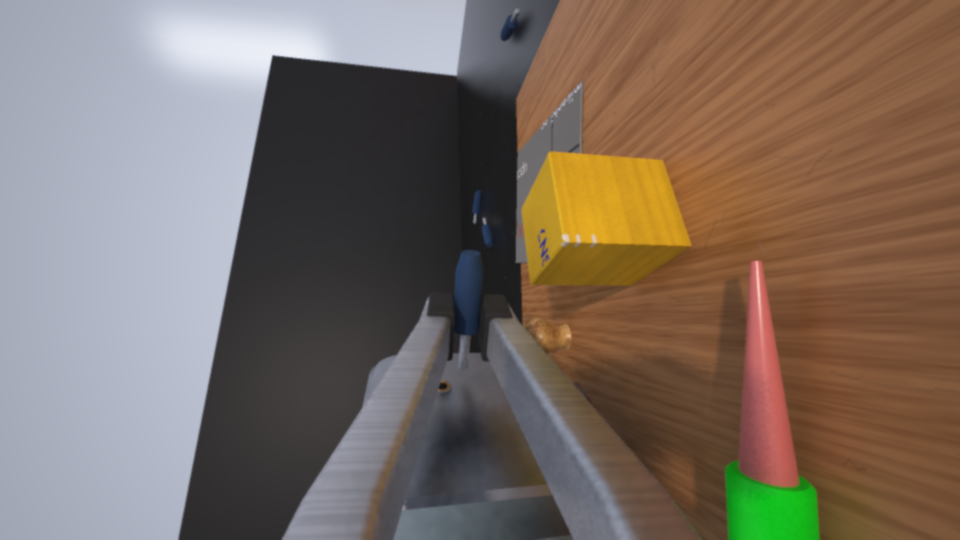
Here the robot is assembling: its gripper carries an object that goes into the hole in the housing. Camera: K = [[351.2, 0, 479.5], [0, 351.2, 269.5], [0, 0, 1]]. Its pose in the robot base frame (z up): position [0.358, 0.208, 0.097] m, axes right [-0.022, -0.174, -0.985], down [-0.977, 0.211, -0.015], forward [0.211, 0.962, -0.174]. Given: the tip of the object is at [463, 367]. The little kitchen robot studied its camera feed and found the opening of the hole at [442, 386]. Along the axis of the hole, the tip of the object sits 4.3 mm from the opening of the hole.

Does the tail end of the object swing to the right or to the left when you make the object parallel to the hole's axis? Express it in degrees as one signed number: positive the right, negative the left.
0
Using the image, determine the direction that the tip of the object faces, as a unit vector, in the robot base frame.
[-0.84, 0.54, 0.00]
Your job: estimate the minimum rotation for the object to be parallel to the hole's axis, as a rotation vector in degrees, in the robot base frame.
[0, 0, 0]
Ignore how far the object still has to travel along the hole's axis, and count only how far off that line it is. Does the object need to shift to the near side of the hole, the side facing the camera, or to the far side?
near
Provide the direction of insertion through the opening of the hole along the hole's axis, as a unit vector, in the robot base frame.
[-0.84, 0.54, 0.00]
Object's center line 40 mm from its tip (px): [469, 276]
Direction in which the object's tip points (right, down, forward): [-0.07, 0.94, 0.34]
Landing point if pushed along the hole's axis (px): [462, 376]
